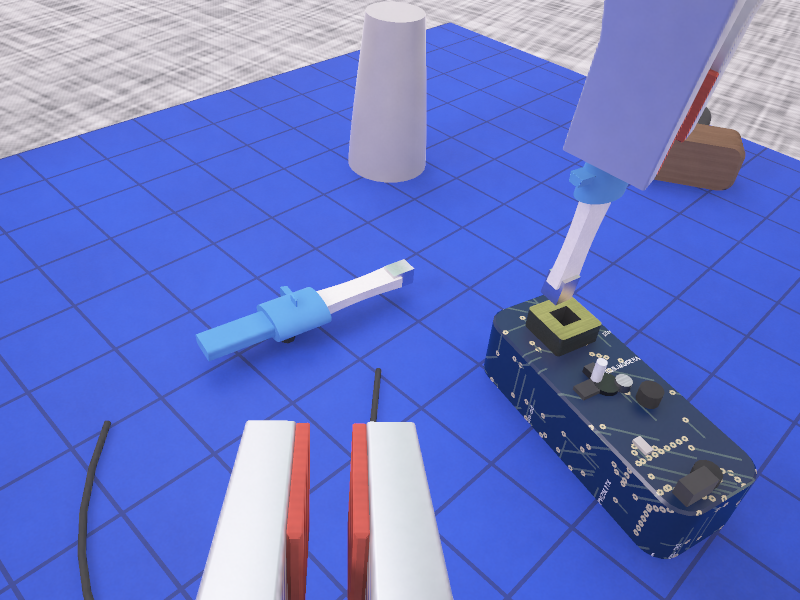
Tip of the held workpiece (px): (555, 295)
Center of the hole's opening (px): (565, 315)
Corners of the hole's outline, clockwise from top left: (549, 312), (566, 305), (581, 319), (563, 326)
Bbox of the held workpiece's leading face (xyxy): [540, 285, 570, 306]
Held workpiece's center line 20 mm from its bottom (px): (577, 243)
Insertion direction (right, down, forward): [-0.07, 0.75, 0.65]
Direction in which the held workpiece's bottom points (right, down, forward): [-0.15, 0.71, 0.69]
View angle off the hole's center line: 50.5 deg
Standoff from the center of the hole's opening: 8 mm
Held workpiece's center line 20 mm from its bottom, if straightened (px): (570, 241)
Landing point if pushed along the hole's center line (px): (549, 316)

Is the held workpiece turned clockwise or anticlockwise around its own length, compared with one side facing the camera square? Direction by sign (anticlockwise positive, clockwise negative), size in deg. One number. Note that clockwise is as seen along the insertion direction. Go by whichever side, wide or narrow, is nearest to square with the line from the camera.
-30.9

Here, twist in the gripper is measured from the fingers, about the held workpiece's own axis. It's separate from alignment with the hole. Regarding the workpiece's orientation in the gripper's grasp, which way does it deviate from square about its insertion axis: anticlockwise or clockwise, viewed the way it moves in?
Clockwise

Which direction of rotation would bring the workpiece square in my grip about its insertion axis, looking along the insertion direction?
Counterclockwise

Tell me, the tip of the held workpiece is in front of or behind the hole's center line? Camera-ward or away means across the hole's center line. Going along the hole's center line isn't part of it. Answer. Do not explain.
In front

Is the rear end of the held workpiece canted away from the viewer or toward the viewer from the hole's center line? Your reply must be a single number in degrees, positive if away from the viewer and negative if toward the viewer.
-1.1

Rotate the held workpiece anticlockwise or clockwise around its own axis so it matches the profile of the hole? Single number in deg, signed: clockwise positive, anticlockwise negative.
5.2

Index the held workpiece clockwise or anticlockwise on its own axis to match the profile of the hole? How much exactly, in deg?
5.2 deg clockwise

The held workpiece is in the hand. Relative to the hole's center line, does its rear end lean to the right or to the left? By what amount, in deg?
5.8 deg right

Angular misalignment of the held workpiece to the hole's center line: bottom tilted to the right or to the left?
Left
